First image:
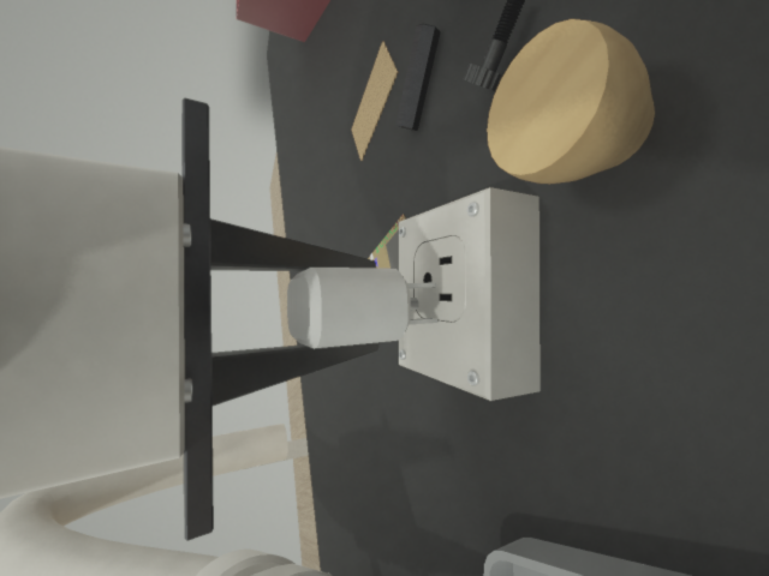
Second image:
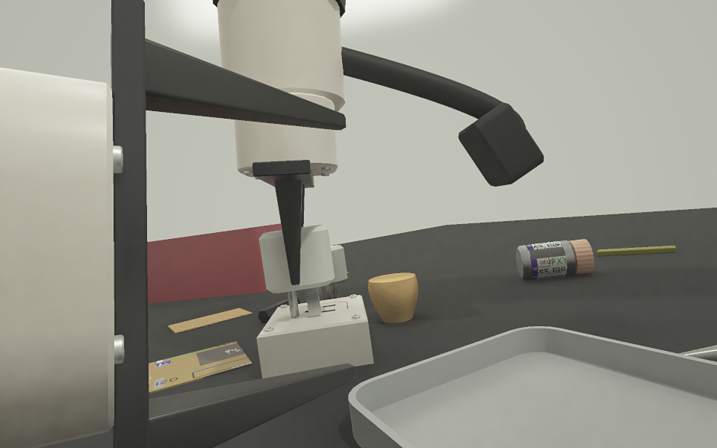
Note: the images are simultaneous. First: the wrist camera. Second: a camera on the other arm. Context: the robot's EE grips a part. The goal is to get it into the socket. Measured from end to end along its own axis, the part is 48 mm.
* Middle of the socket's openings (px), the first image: (436, 279)
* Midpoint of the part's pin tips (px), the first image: (424, 303)
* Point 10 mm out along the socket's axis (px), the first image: (412, 279)
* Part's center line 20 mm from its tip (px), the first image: (376, 305)
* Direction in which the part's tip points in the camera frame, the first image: [0.89, -0.01, 0.45]
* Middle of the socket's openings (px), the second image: (320, 309)
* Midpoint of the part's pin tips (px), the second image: (305, 314)
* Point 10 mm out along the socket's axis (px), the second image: (317, 292)
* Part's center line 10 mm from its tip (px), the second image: (303, 296)
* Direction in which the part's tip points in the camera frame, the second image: [0.14, 0.99, 0.05]
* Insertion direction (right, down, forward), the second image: [0.14, 0.99, 0.03]
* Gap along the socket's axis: 0 mm
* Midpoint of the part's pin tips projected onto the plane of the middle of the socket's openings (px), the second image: (305, 315)
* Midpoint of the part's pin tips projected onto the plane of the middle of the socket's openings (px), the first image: (425, 303)

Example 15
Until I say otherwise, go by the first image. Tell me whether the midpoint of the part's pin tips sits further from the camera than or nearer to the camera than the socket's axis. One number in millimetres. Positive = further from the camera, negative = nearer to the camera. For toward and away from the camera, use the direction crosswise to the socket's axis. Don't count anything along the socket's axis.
7

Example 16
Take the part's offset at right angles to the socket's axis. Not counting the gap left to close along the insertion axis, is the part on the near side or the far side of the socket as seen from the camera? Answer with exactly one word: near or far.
far

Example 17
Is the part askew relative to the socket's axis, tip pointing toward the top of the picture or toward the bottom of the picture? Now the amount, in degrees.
1° up

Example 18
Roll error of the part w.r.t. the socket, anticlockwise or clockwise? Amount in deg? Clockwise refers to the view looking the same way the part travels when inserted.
3° anticlockwise

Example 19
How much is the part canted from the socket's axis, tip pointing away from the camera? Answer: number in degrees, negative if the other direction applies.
0
